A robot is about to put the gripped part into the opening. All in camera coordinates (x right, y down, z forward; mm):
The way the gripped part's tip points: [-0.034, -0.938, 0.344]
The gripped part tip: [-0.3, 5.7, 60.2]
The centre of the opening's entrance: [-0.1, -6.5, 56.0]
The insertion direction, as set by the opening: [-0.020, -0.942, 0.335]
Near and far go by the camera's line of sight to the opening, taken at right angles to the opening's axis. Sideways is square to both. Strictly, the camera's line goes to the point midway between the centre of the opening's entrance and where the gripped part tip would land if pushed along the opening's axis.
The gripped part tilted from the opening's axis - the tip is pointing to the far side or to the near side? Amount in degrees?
0.6° to the far side
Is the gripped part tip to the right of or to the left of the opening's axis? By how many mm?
0.4 mm left
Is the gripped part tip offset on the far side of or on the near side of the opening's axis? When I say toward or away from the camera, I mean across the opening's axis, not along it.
Far side
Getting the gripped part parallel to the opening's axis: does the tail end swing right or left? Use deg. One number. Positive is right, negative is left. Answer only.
-0.8
